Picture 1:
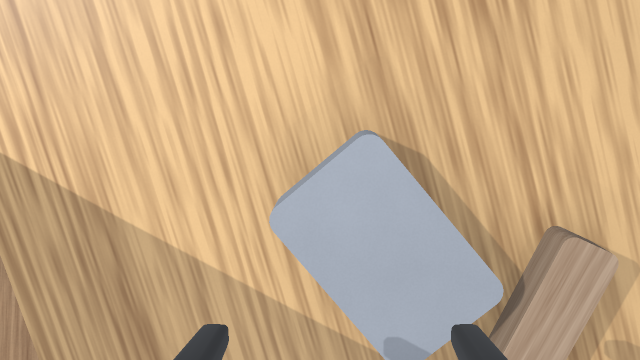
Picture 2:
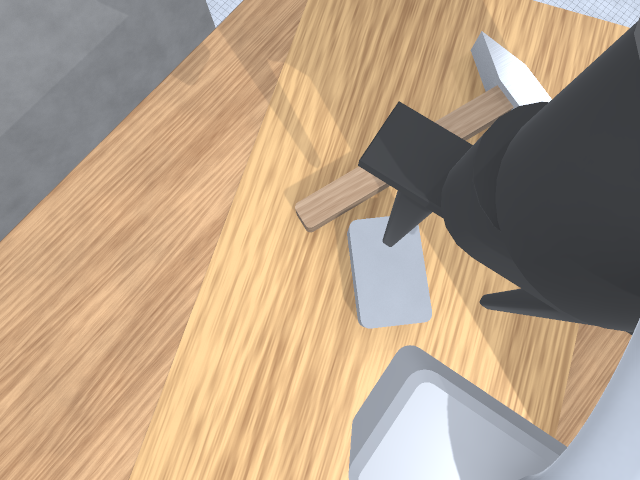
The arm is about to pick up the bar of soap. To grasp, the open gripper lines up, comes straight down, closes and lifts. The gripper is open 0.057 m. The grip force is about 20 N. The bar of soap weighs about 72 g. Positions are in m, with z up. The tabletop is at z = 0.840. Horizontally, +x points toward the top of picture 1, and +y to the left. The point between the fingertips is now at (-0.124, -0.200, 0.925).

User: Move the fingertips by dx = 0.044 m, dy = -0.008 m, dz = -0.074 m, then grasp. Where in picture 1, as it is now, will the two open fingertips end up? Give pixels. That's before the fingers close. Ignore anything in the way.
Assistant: (283, 140) and (438, 138)

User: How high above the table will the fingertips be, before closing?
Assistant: 0.011 m

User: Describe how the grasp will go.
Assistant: It slips out as the fingers close.

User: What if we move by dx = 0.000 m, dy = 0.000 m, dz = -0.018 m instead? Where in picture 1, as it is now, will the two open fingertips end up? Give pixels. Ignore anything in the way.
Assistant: (240, 308) and (438, 308)

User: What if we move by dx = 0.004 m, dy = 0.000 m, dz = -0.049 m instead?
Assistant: (254, 266) and (423, 265)
